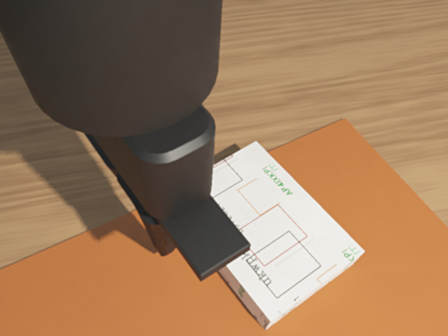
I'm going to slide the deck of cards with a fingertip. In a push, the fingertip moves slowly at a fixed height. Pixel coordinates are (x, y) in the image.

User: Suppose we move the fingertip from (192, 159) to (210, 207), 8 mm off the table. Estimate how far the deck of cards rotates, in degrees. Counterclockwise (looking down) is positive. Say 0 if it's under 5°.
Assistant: 13
